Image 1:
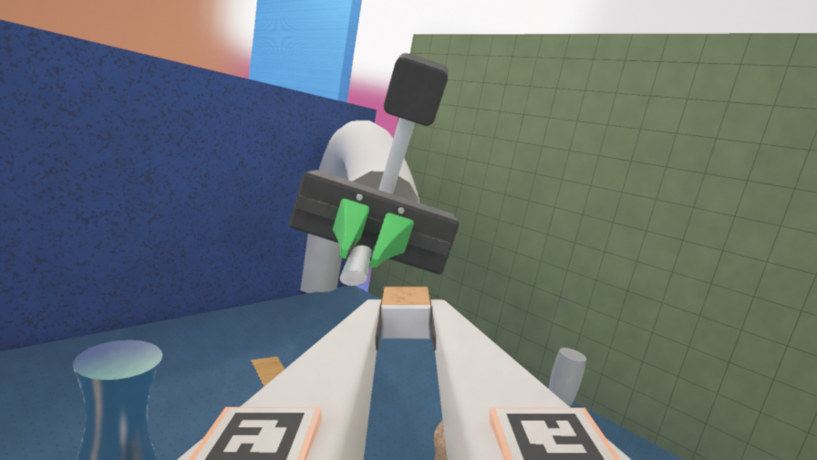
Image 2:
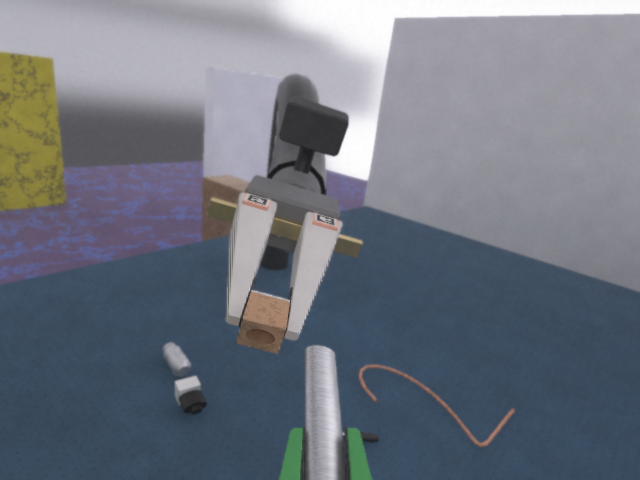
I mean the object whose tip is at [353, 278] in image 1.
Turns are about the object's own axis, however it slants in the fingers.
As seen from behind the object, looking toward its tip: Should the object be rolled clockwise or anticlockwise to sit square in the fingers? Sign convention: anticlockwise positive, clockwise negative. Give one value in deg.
19.5
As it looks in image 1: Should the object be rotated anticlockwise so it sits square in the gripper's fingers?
no
